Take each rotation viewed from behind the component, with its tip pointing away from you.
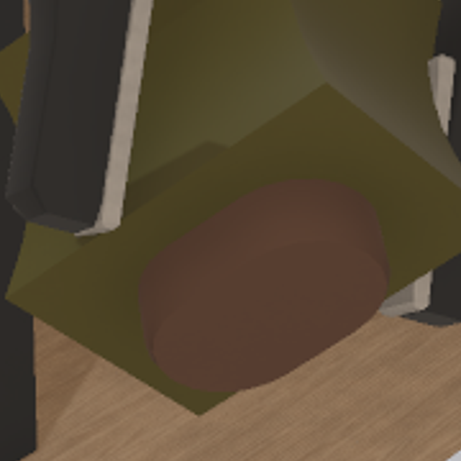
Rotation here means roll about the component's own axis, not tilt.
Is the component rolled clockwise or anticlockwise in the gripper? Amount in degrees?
21° anticlockwise
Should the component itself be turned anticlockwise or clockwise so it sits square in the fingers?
clockwise
